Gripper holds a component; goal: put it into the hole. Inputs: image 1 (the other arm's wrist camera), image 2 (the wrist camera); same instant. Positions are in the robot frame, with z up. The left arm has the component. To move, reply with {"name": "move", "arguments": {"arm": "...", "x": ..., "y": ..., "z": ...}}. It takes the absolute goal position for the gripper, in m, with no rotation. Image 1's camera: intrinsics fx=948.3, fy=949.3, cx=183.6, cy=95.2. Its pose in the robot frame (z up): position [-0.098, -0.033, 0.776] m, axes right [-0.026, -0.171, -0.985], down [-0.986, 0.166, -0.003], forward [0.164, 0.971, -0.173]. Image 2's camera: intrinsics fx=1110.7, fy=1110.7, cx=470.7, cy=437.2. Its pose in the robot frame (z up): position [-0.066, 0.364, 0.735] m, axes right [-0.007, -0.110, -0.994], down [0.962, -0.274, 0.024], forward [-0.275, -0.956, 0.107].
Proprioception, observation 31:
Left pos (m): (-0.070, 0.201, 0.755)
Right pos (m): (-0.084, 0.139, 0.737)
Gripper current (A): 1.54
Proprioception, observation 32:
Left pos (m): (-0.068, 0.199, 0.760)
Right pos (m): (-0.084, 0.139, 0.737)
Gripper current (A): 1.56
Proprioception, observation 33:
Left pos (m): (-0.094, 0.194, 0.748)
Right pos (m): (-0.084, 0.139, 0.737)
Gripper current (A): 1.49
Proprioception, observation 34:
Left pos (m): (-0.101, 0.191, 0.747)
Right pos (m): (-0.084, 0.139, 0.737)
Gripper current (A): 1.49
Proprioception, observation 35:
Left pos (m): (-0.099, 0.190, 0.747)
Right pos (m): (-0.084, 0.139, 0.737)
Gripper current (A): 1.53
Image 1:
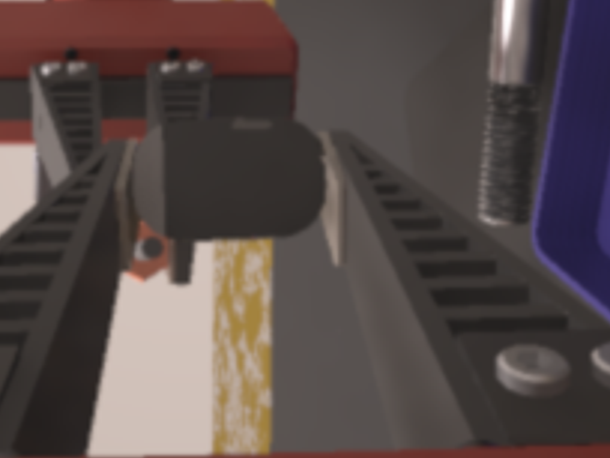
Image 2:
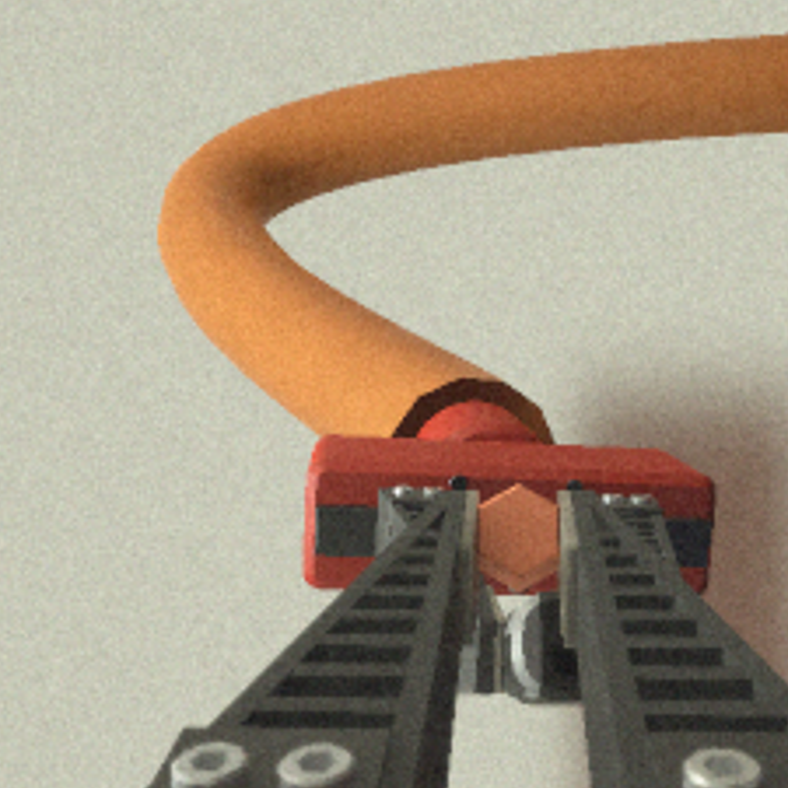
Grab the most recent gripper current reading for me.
1.53 A
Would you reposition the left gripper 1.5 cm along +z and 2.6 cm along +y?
{"name": "move", "arguments": {"arm": "left", "x": -0.099, "y": 0.216, "z": 0.762}}
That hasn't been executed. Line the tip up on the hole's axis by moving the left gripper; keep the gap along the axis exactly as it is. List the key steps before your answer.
Now at (-0.099, 0.190, 0.747)
Move by (0.014, -0.002, -0.009)
x: -0.099 + 0.014 = -0.085
y: 0.190 - 0.002 = 0.188
z: 0.747 - 0.009 = 0.738
Answer: {"name": "move", "arguments": {"arm": "left", "x": -0.085, "y": 0.188, "z": 0.738}}
